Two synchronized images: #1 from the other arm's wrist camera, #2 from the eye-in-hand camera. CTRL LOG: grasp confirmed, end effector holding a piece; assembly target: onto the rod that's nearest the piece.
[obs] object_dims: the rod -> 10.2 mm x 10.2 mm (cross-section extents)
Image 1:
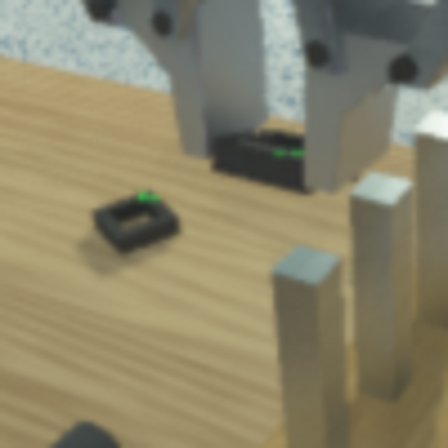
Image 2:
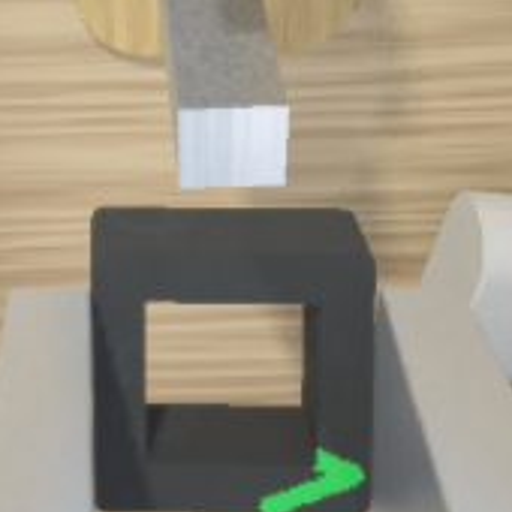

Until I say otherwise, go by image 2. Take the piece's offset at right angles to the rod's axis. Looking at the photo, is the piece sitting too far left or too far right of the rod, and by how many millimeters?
Too far left, 3.3 mm
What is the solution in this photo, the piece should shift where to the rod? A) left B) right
B
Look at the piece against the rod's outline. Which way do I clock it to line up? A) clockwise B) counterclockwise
B
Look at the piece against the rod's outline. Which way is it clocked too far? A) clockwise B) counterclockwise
A
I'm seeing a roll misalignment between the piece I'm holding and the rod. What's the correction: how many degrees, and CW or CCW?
2° CCW
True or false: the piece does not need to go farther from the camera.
False
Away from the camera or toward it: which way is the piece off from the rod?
toward
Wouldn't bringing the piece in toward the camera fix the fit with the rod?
No
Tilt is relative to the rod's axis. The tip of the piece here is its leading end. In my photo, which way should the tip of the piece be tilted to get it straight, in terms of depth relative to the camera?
Toward the camera
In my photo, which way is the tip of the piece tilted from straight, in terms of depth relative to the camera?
Away from the camera
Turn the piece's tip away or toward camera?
toward
